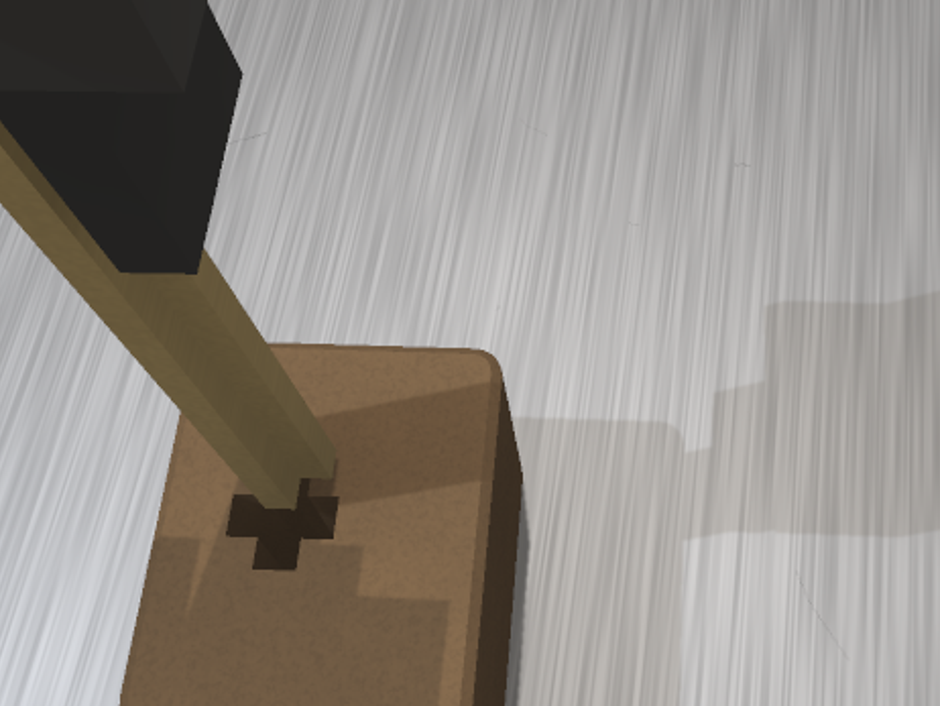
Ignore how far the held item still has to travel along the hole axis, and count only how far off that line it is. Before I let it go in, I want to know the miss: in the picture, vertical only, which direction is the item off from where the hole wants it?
Up

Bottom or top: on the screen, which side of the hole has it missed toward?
top

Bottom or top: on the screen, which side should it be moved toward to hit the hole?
bottom

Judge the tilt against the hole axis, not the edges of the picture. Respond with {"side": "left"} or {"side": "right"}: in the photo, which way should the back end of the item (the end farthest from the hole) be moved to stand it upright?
{"side": "right"}

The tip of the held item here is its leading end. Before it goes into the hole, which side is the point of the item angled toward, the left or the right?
It's angled toward the right.

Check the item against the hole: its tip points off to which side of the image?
Right
